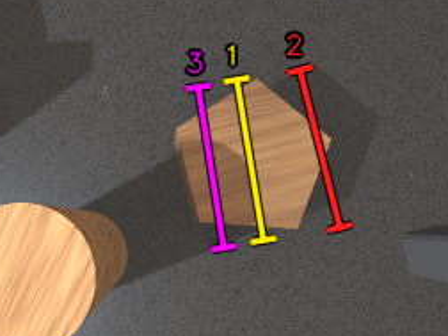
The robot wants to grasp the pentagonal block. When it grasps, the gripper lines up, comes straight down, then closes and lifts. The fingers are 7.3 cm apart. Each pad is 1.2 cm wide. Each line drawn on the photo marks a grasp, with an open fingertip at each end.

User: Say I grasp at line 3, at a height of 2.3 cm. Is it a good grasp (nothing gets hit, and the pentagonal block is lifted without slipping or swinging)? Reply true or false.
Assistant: true
